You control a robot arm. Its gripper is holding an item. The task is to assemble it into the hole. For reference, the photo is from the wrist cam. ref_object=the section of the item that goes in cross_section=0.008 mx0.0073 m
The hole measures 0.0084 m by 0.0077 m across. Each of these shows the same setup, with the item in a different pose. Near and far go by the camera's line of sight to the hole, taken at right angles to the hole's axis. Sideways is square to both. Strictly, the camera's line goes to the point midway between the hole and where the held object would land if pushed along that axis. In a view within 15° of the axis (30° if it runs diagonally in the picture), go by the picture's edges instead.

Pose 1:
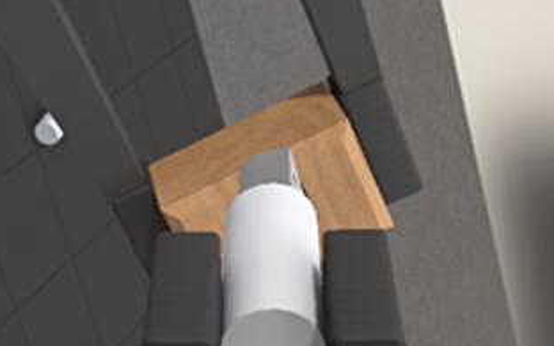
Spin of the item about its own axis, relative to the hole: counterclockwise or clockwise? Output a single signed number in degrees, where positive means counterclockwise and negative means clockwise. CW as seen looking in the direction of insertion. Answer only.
-7.8

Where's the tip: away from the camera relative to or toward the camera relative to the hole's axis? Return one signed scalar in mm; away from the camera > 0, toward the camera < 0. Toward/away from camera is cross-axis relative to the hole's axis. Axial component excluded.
-12.0

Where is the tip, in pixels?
[270, 175]

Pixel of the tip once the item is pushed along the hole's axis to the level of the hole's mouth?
[255, 143]

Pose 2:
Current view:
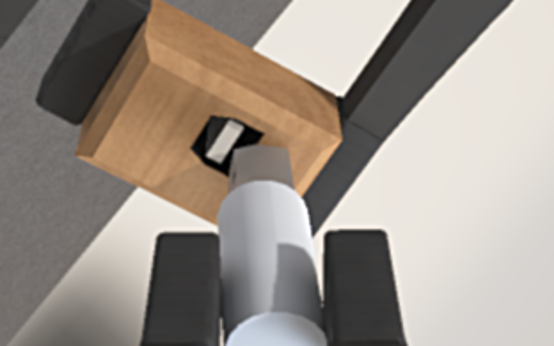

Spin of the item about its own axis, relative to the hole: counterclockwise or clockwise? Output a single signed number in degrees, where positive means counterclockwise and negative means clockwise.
21.5

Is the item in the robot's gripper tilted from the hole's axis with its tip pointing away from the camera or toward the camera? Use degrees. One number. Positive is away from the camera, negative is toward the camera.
-1.5

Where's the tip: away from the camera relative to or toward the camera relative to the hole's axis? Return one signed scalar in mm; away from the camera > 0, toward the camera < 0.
3.7

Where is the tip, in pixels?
[257, 169]

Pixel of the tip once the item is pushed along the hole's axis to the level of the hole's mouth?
[256, 168]

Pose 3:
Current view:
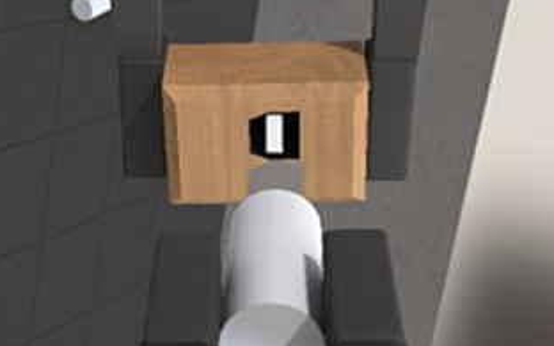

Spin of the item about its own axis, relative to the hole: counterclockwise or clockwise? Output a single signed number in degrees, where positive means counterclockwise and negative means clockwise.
0.0

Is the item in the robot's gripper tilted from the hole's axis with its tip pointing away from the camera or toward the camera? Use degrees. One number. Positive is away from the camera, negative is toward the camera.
5.4

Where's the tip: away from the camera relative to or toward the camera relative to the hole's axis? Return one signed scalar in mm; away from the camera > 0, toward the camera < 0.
-1.7

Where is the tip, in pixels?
[276, 186]

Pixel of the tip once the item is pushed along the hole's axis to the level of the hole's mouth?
[275, 126]

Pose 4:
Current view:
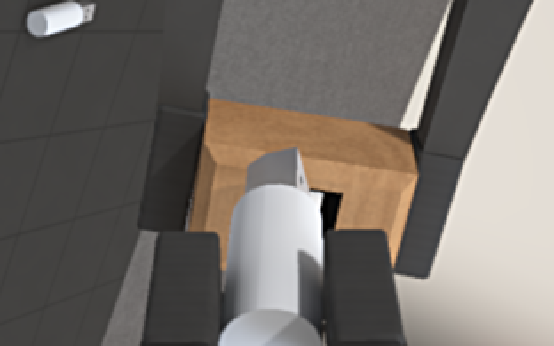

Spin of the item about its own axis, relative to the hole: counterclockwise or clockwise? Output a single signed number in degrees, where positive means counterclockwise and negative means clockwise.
24.2

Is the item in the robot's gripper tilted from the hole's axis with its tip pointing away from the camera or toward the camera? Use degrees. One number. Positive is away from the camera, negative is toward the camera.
0.3

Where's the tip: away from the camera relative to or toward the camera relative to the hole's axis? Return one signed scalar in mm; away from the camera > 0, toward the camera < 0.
-8.4

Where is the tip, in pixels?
[278, 176]

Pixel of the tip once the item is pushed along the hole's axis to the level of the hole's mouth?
[277, 164]

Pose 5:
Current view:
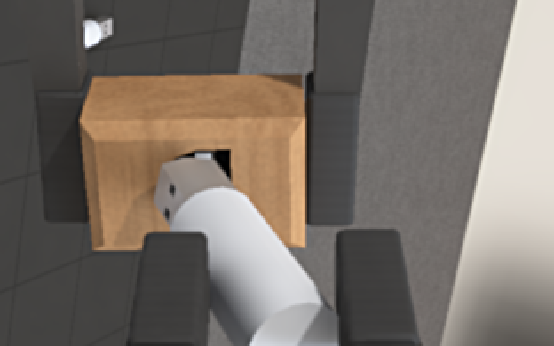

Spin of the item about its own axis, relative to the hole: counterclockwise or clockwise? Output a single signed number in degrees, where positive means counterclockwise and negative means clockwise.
-15.2

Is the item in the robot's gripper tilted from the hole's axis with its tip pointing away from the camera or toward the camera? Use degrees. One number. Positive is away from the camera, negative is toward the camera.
2.8

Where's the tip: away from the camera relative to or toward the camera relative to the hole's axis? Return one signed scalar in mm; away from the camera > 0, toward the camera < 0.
0.4

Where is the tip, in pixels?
[182, 183]

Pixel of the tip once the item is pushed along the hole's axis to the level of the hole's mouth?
[182, 177]

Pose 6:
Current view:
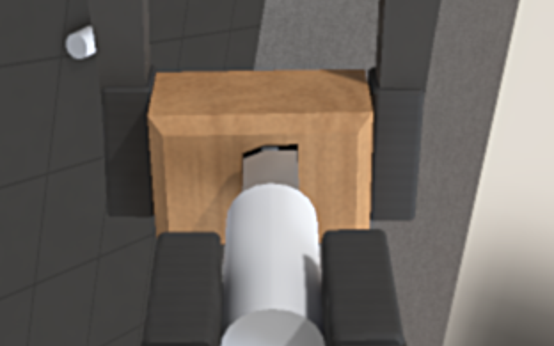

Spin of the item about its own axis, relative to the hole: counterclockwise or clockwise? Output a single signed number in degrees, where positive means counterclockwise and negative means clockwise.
0.0

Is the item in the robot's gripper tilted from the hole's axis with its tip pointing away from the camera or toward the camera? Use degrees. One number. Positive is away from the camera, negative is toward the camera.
0.0

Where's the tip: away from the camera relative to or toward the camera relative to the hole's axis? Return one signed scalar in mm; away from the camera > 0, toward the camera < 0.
0.0

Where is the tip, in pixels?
[270, 175]

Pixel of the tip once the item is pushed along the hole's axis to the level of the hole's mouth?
[270, 171]

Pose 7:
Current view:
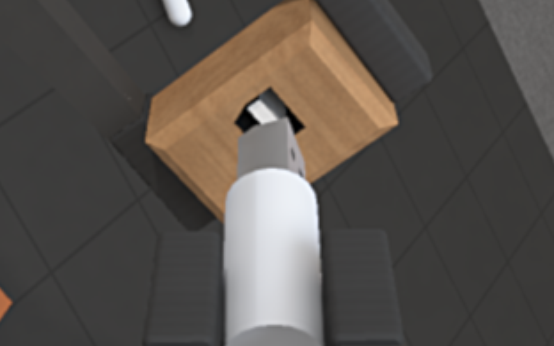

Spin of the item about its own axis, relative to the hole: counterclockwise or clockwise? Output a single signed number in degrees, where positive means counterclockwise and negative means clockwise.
-20.1

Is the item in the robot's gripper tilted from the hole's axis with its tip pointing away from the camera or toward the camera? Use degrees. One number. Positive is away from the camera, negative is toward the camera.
-8.4

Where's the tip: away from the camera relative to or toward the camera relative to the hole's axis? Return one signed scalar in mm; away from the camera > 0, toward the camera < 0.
-1.8

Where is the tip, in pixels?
[270, 145]

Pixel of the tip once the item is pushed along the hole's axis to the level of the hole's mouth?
[268, 111]

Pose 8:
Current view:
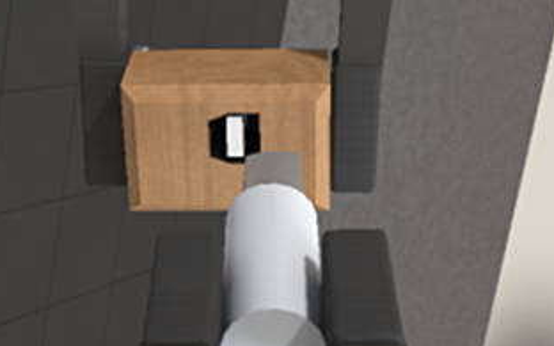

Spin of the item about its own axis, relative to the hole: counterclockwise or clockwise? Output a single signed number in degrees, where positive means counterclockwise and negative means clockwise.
-6.4

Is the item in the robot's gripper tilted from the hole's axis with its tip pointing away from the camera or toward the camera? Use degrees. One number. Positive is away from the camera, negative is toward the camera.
-2.5

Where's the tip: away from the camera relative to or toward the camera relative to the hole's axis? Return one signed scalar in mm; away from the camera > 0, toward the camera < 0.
-1.0

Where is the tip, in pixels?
[270, 175]

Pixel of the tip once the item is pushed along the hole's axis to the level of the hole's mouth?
[272, 135]
